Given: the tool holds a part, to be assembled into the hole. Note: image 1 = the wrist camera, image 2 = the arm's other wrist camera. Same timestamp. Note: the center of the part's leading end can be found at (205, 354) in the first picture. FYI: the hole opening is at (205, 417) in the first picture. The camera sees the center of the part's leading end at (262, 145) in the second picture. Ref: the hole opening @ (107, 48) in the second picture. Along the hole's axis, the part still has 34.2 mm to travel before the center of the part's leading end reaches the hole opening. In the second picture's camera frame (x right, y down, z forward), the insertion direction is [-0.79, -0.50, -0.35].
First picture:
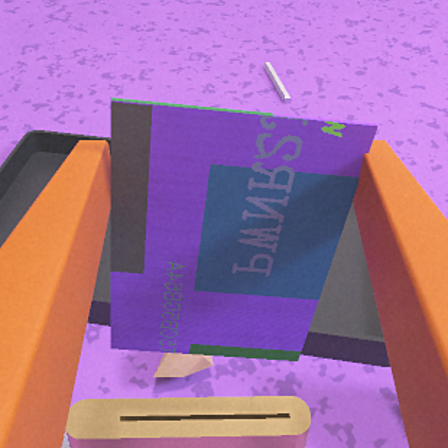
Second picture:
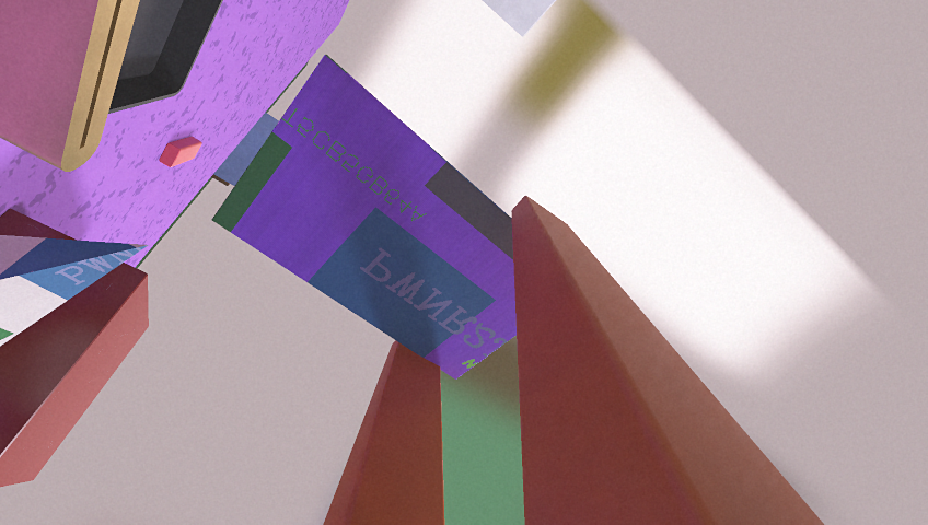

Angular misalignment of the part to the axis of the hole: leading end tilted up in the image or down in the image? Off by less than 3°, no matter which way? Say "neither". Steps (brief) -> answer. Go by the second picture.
Leading end at (262, 145)
50 mm back along its center line: (425, 267)
If it were straight, that would be at (436, 253)
The difference has a component of 17.5 px down in the image
At about 3.64 px/mm, that's 17.5 / 3.64 = 4.8 mm
Its back end leans asin(4.8 / 50) = 6° that way, so its leading end points up in the image
Answer: up
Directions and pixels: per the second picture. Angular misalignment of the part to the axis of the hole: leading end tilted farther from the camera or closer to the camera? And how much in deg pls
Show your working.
Leading end at (262, 145)
50 mm back along its center line: (425, 267)
If it were straight, that would be at (436, 253)
The difference has a component of 1.1 px farther from the camera
At about 1.01 px/mm, that's 1.1 / 1.01 = 1.1 mm
Its back end leans asin(1.1 / 50) = 1° that way, so its leading end points closer to the camera
Answer: 1° closer
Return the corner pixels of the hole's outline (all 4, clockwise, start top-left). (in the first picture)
(122, 416), (287, 413), (288, 418), (122, 421)
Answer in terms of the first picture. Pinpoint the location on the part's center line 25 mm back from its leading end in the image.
(214, 300)
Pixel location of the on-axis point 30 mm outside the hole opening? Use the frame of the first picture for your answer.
(205, 362)
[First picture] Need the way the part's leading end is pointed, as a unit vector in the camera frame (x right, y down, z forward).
[-0.12, 0.79, 0.60]
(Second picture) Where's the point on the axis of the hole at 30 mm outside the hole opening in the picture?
(245, 135)
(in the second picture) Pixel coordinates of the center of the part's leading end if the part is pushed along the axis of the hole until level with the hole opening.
(107, 48)
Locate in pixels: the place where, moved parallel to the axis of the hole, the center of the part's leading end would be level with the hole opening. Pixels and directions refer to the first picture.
(205, 417)
